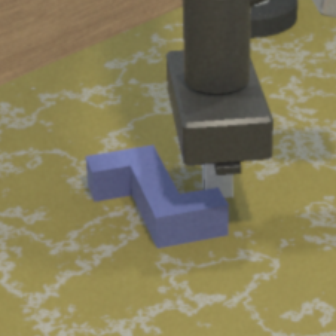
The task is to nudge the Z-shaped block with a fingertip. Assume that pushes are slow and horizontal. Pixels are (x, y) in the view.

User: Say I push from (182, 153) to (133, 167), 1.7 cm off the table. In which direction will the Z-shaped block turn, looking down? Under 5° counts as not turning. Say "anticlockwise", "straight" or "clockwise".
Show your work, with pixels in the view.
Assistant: In the view, it goes mostly left.
The center of mass is at (155, 194). Projected to the push's height, it's at (154, 188).
The push's line passes above the center of mass.
Pushing left, above the center of mass, turns it counterclockwise.
Answer: anticlockwise
